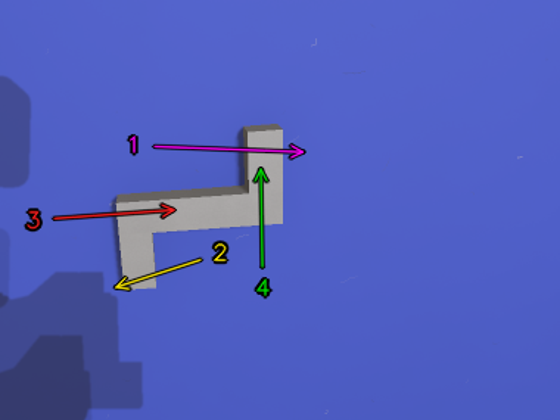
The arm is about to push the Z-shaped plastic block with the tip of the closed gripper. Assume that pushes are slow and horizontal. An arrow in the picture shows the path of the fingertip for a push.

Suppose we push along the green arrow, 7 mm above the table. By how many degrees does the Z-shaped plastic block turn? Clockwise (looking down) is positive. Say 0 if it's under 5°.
-38
